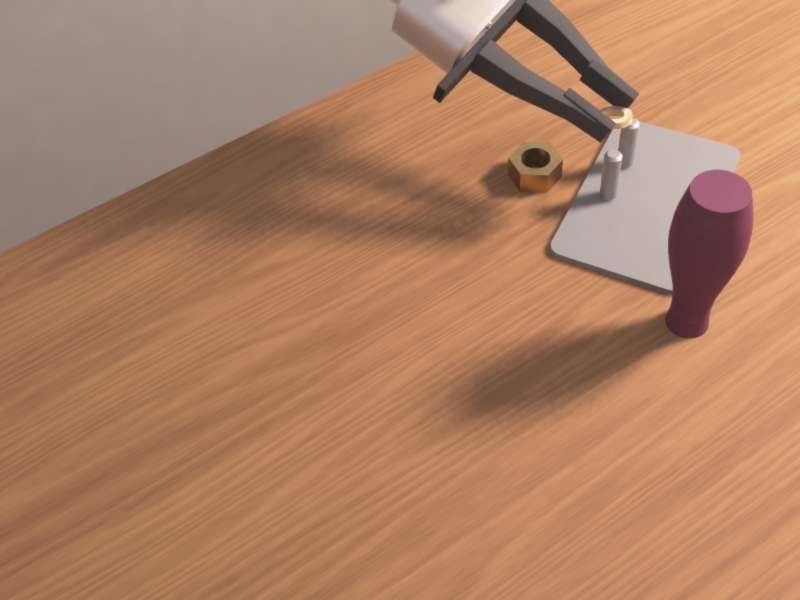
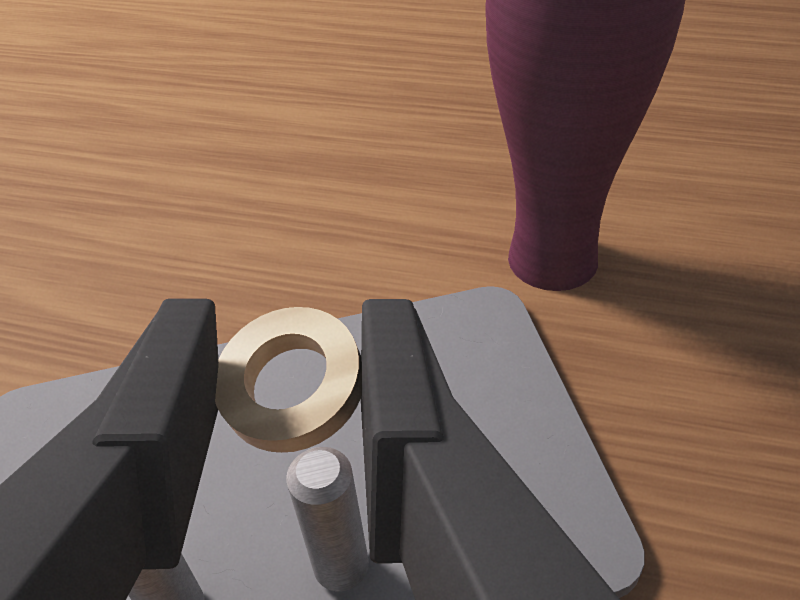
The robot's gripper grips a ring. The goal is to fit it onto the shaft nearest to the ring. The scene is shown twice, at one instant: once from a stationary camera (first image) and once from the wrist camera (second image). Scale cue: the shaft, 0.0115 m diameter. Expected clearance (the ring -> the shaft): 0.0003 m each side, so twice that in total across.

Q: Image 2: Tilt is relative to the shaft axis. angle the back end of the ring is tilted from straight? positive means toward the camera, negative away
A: +7°

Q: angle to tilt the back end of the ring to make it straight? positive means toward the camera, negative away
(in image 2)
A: -7°

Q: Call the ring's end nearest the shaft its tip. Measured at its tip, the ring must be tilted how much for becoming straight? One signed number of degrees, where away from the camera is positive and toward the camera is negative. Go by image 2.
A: -7°

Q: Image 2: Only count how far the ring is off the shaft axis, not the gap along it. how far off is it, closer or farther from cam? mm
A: closer, 2 mm

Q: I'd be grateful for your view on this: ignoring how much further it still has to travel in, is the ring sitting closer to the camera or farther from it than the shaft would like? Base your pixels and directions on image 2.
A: closer

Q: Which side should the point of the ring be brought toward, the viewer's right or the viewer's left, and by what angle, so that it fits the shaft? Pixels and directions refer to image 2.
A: The viewer's left, 10°

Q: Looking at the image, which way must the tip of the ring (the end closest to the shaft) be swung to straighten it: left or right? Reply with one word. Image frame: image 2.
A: left
